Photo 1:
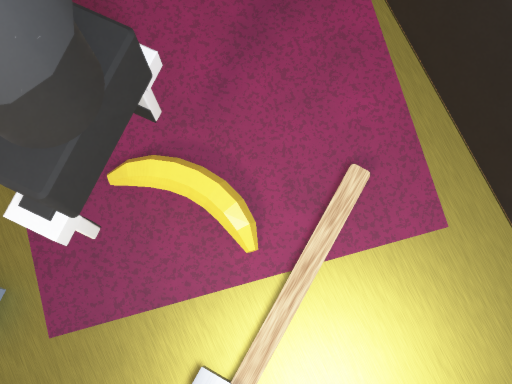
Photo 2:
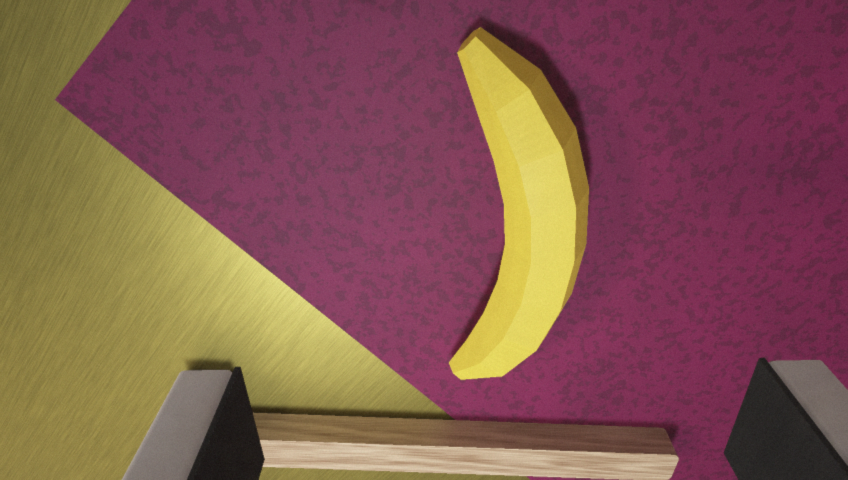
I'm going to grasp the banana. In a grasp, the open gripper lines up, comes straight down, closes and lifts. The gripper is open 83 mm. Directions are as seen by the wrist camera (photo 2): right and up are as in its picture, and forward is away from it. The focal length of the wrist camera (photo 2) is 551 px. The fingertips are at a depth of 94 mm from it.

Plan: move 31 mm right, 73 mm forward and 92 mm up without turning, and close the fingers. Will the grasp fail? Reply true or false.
true

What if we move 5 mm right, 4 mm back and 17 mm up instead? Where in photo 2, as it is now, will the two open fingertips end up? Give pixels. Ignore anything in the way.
[278, 322] and [783, 313]

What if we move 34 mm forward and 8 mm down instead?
[298, 401] and [655, 395]

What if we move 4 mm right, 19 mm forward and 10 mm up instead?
[303, 339] and [707, 332]

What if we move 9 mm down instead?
[253, 467] and [739, 460]
